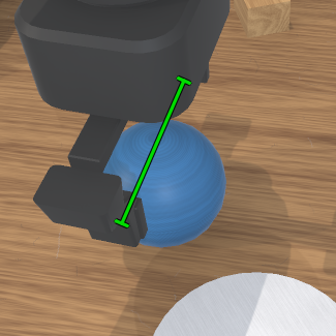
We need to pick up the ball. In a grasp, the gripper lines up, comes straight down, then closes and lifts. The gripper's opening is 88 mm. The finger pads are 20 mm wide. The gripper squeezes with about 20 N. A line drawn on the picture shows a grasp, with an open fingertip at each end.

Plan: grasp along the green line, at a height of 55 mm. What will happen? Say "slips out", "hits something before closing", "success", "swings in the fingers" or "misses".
slips out
